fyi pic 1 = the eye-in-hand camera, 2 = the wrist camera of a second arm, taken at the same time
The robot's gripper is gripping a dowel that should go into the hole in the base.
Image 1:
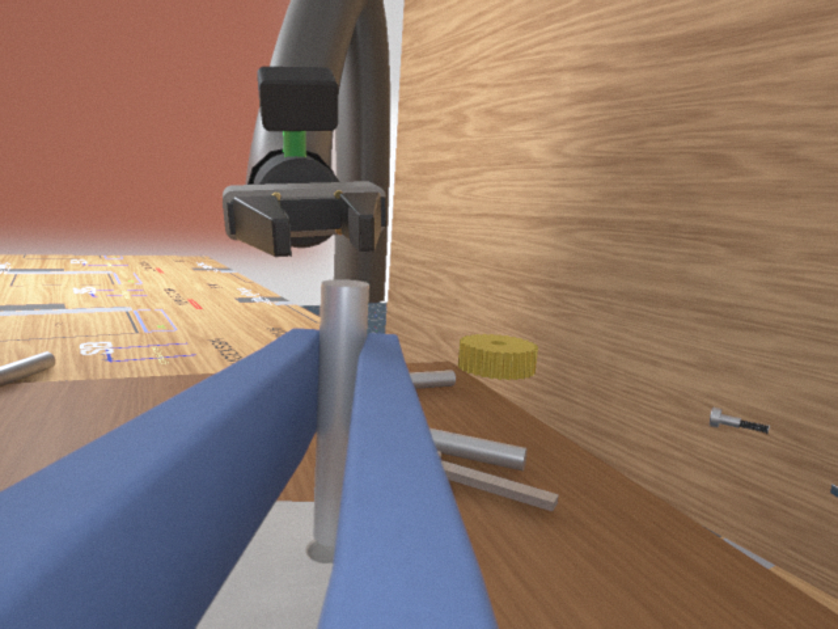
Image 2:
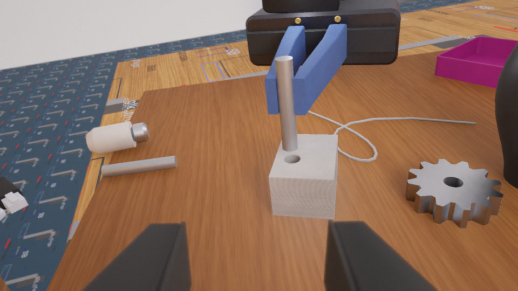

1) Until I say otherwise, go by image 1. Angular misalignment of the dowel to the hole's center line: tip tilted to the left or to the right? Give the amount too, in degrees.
0.0°
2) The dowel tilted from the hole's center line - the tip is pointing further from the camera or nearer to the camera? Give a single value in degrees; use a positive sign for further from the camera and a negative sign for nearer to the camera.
+0.4
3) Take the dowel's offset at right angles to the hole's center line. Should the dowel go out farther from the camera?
Yes
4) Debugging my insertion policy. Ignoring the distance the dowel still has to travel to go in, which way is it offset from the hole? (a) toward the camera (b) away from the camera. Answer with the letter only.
a
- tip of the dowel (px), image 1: [335, 533]
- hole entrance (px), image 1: [329, 549]
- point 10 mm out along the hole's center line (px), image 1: [330, 511]
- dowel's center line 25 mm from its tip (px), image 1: [339, 434]
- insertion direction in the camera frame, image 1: [-0.07, 0.98, 0.19]
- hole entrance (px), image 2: [292, 158]
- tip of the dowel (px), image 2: [290, 147]
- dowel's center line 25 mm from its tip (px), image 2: [287, 112]
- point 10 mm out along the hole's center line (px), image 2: [291, 145]
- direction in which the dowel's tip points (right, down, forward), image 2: [0.10, 0.87, 0.49]
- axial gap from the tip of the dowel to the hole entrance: 6.4 mm
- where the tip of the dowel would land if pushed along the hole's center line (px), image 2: [290, 155]
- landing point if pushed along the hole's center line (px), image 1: [334, 558]
